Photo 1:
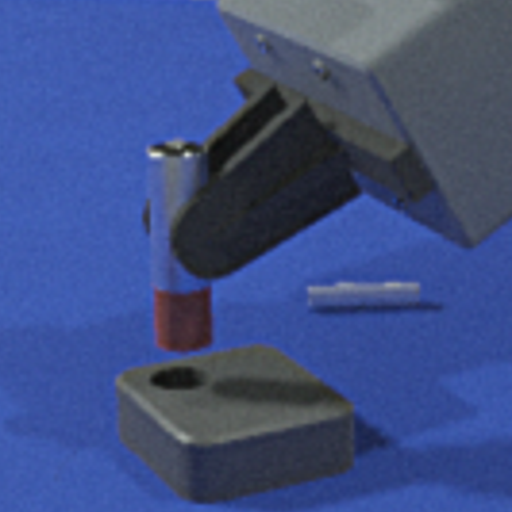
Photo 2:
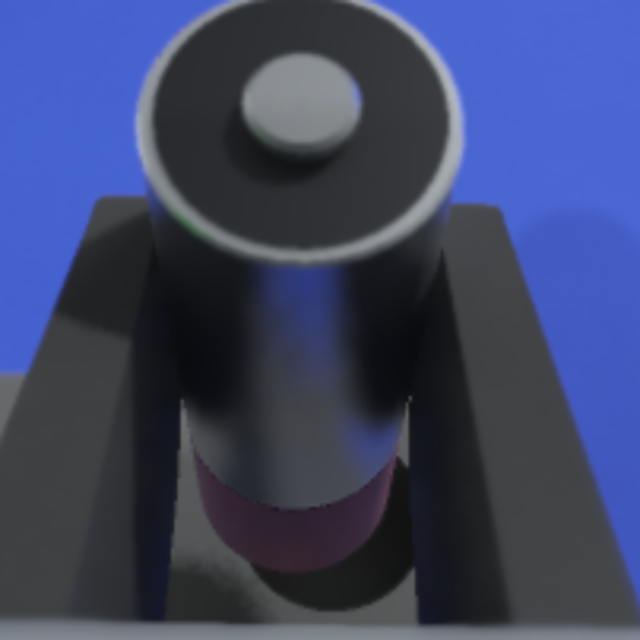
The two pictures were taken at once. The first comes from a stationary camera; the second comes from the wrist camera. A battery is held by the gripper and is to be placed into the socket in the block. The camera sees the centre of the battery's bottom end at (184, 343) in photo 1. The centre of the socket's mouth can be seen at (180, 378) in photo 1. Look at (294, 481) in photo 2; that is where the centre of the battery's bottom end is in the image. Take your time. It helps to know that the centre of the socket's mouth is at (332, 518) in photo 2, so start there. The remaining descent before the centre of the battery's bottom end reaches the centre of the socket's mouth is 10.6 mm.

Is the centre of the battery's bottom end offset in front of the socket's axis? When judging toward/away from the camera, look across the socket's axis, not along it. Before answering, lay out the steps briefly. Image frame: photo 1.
Photo 1: leading end at (184, 343), socket at (180, 378)
Photo 2: leading end at (294, 481), socket at (332, 518)
Let g be the gap along the axis, d the offset away from photo 1's camera, and s the offset to the right in photo 1
s ≈ 1.4 mm
In photo 1 it looks 8.7 mm out along the axis: 0.93 g + 0.38 d = 8.7
In photo 2 it looks -3.2 mm across the axis (right is positive): 0.97 d - 0.26 s = -3.2
Solving: g = 10.5 mm, d = -2.9 mm
Answer: yes
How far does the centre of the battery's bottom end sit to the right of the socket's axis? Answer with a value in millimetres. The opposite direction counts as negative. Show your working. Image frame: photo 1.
Leading end at (184, 343), socket at (180, 378)
Gap along the axis ≈ 10.6 mm
Pushed straight in, it lands at (186, 382)
Its miss has a component of 5.7 px to the right
Scale that way ≈ 4.02 px/mm
Offset = 5.7 / 4.02 = 1.4 mm
Answer: 1.4
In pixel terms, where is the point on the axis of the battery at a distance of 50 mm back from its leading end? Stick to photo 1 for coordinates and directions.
(177, 147)
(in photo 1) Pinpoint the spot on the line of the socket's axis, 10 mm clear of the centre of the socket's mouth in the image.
(178, 341)
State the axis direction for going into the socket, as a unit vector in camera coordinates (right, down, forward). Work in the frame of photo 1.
[0.01, 0.93, 0.36]
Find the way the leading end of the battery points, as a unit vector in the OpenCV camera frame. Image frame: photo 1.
[0.01, 0.93, 0.36]
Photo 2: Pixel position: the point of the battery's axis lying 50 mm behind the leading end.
(301, 115)
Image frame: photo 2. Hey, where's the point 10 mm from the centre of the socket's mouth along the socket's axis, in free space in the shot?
(336, 480)
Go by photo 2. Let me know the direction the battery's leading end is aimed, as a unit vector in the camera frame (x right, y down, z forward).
[-0.04, 0.40, 0.92]
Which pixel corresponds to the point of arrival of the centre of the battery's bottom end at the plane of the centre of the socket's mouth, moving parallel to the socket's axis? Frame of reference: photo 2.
(293, 521)
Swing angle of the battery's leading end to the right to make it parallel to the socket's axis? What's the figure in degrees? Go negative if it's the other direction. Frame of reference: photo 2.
0
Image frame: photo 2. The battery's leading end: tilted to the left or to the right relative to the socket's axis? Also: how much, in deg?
0°
